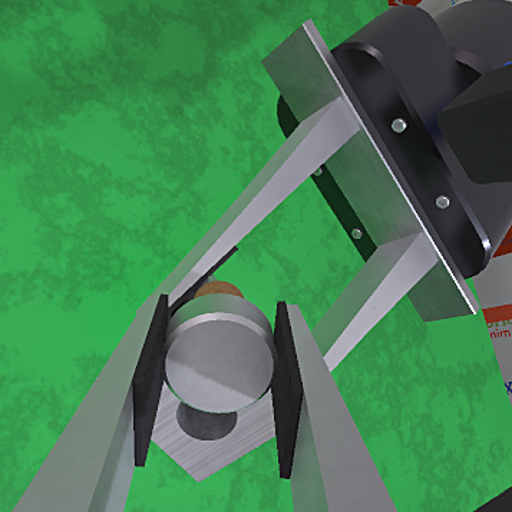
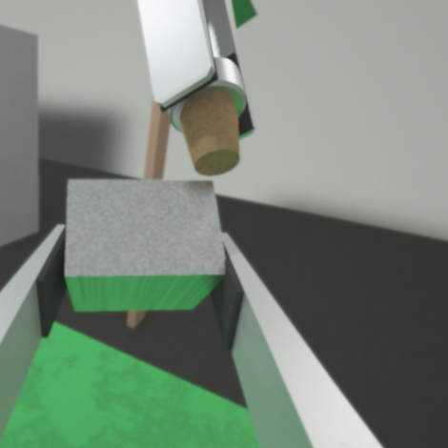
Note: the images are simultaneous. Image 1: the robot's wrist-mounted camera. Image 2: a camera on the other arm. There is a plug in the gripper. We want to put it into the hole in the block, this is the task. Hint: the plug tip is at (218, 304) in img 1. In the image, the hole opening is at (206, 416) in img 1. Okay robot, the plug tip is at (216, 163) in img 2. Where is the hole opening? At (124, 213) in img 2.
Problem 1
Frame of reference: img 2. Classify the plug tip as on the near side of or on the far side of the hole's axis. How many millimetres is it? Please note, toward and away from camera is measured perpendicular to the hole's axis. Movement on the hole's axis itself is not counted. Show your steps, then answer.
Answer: Img 2: tip at (216, 163), hole at (124, 213)
Img 1: tip at (218, 304), hole at (206, 416)
Let g be the gap along the axis, d the offset away from img 2's camera, and s the offset to the right in img 2
s ≈ 29.4 mm
In img 2 it looks 12.8 mm out along the axis: 0.88 g - 0.48 d + 0.07 s = 12.8
In img 1 it looks 0.9 mm across the axis (right is positive): -0.85 d - 0.52 s = 0.9
Solving: g = 1.8 mm, d = -19.0 mm
=> 19.0 mm to the near side
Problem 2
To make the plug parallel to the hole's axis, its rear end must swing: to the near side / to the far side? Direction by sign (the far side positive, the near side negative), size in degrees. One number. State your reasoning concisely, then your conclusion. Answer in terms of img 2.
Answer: Tip at (216, 163)
20 mm back along its center line: (206, 108)
If it were straight, that would be at (207, 109)
The difference has a component of 1.1 px to the near side
At about 2.44 px/mm, that's 1.1 / 2.44 = 0.5 mm
Its rear end leans asin(0.5 / 20) = 1° that way, so its tip points to the far side
=> 1
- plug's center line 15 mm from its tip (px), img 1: (218, 333)
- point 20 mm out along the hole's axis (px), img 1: (202, 466)
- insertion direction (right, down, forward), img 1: [0.08, -0.45, 0.89]
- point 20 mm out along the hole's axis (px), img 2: (122, 164)
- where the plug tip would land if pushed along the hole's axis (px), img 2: (217, 169)
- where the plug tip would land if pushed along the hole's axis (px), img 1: (219, 301)
